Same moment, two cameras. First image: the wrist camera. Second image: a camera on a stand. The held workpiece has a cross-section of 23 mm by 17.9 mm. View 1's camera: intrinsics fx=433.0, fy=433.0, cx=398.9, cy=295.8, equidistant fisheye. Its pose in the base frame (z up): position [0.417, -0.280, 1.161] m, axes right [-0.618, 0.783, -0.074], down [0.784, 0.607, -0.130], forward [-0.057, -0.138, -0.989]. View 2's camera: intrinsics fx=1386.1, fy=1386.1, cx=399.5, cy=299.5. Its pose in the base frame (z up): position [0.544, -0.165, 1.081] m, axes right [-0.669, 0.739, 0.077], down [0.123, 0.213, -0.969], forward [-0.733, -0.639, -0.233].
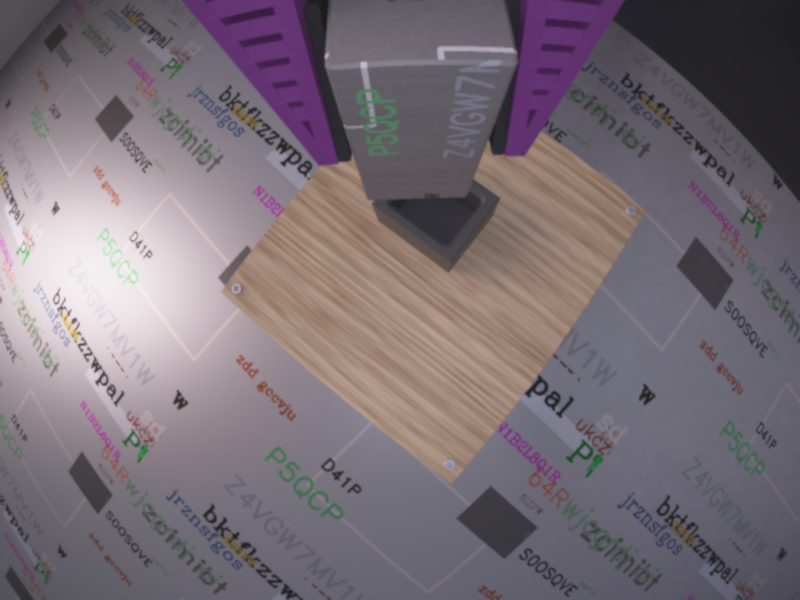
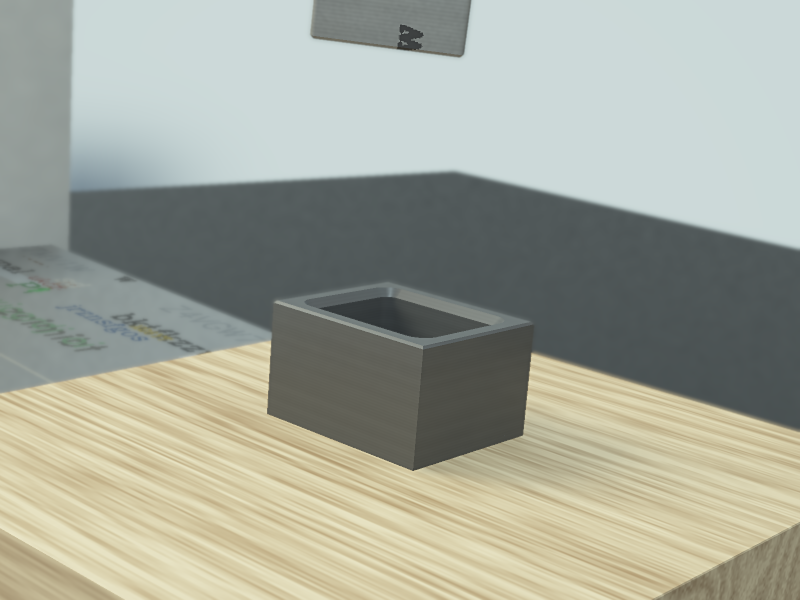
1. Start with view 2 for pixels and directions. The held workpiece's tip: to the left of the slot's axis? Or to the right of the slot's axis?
Left
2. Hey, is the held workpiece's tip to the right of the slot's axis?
No
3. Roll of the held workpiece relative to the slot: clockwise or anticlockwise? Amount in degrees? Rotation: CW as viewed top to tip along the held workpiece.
Anticlockwise, 40°
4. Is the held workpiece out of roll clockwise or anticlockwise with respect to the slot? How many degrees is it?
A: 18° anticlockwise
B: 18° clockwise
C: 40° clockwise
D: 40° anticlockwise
D
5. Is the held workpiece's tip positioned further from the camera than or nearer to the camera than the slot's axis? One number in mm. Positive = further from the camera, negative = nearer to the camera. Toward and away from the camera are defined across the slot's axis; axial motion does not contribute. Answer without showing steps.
-6.3
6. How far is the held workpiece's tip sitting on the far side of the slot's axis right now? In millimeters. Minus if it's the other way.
-6.3
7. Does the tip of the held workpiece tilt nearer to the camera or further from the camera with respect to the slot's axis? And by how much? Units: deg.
Further, 2°
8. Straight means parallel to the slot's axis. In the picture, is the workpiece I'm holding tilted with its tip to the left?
Yes
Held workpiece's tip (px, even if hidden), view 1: (415, 163)
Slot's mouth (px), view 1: (436, 199)
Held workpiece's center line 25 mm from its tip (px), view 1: (416, 109)
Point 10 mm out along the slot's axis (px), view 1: (436, 188)
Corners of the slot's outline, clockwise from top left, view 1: (424, 157), (484, 199), (448, 245), (387, 201)
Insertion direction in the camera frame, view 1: [0.07, 0.13, 0.99]
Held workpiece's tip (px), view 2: (389, 43)
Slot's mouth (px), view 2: (404, 310)
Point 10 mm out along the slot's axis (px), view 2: (408, 251)
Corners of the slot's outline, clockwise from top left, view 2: (307, 302), (389, 288), (501, 319), (421, 337)
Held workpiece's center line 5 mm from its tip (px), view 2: (393, 10)
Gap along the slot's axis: 43.4 mm
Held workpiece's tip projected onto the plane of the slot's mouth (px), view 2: (368, 317)
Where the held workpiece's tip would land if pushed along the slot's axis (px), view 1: (420, 219)
